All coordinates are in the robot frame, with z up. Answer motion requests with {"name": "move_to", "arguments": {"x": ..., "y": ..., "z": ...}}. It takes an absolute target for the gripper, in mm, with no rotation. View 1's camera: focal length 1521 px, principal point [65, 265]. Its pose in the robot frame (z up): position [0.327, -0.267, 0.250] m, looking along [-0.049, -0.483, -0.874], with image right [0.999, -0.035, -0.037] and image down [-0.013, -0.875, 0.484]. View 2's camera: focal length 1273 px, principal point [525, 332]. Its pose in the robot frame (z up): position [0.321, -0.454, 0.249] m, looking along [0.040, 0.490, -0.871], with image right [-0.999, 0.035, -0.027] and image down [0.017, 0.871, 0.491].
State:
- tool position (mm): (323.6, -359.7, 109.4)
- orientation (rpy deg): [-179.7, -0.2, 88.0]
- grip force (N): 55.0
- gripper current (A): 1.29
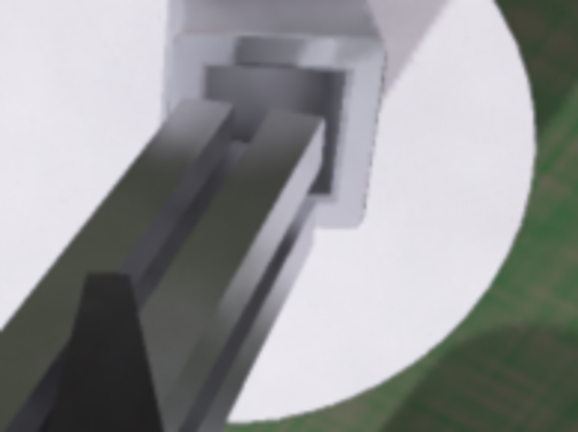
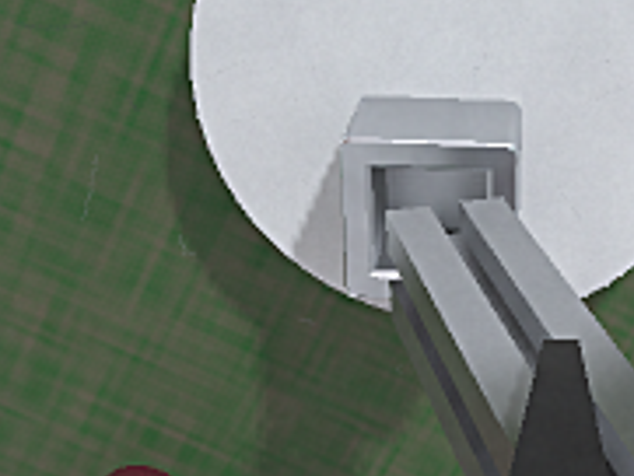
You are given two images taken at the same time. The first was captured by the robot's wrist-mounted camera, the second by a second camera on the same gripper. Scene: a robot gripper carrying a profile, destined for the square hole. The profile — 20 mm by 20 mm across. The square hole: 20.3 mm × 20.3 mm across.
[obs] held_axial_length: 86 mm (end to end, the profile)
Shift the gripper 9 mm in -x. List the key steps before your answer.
Now at (323.6, -359.7, 109.4)
Move by (-9.0, 0.0, 0.0)
x: 323.6 - 9.0 = 314.6
y: -359.7 + 0.0 = -359.7
z: 109.4 + 0.0 = 109.4
Answer: {"name": "move_to", "arguments": {"x": 314.6, "y": -359.7, "z": 109.4}}
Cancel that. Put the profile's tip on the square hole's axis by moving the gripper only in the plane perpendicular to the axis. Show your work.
Now at (323.6, -359.7, 109.4)
Move by (4.2, -0.3, 0.0)
x: 323.6 + 4.2 = 327.8
y: -359.7 - 0.3 = -360.0
z: 109.4 + 0.0 = 109.4
Answer: {"name": "move_to", "arguments": {"x": 327.8, "y": -360.0, "z": 109.4}}
